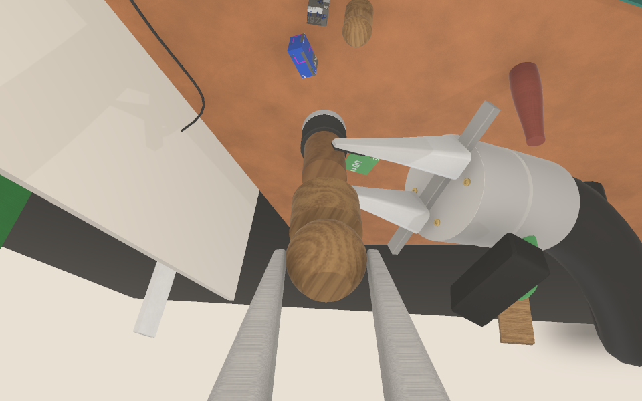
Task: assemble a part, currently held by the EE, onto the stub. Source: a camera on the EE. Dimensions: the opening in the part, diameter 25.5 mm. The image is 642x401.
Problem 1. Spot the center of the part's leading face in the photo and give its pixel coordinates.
(325, 203)
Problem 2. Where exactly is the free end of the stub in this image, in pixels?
(324, 179)
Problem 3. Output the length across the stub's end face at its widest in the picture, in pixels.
45 px
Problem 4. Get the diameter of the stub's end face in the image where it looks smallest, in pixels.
38 px
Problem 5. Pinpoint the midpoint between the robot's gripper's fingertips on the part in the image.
(326, 255)
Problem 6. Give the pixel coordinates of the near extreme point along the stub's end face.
(324, 159)
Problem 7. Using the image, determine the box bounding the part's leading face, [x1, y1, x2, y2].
[291, 176, 359, 227]
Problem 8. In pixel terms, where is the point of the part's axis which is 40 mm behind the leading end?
(326, 269)
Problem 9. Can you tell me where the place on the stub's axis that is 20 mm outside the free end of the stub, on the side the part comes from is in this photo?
(324, 200)
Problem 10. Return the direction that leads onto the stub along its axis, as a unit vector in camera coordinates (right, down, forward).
[0.00, -0.58, 0.82]
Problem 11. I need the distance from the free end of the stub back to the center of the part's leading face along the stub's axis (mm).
26 mm
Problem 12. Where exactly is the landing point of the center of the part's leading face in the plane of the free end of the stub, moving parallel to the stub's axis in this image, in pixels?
(325, 174)
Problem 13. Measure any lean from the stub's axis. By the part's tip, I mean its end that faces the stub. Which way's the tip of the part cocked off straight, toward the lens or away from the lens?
Toward
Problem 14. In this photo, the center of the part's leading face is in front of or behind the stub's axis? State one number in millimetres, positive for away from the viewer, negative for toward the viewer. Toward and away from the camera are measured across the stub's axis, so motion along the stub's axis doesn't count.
-3
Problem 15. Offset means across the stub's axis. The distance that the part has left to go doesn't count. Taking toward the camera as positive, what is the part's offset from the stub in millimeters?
3 mm
